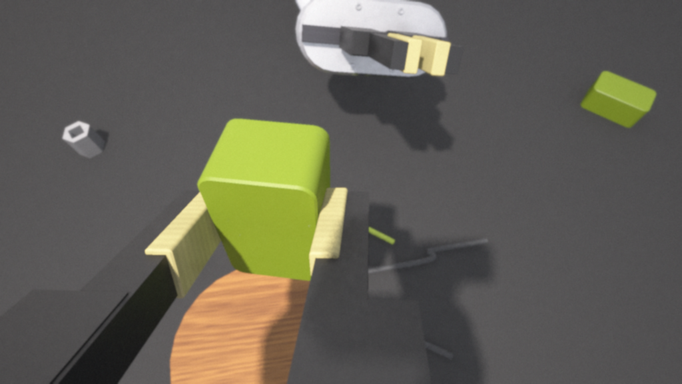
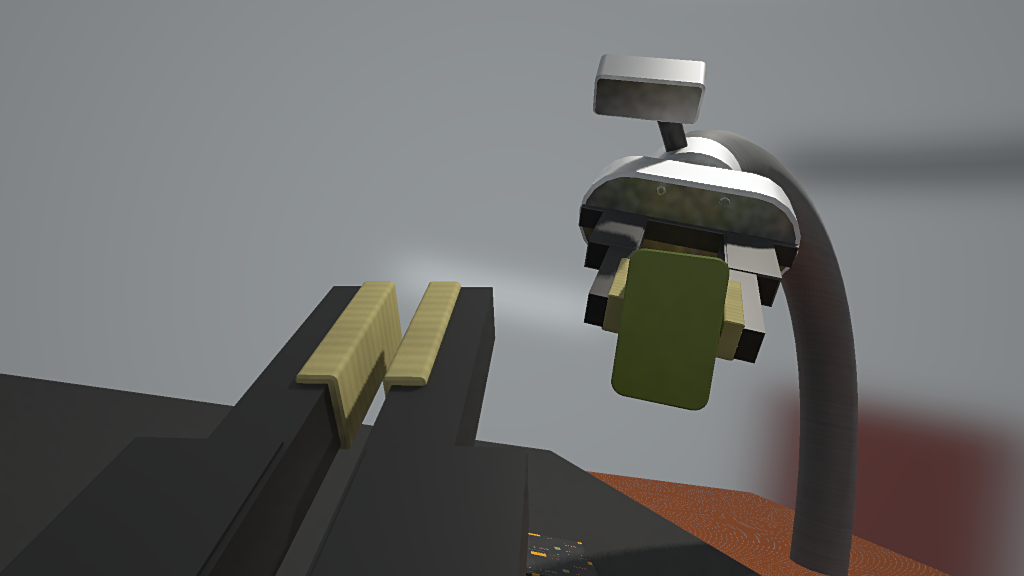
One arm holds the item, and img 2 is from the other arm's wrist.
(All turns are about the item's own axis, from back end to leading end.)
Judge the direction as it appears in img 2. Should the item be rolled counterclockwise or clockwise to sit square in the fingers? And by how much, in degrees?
4.1 degrees clockwise

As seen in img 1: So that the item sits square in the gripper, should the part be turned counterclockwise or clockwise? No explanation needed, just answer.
counterclockwise

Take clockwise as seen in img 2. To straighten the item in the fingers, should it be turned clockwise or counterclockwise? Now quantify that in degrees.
4.1 degrees clockwise
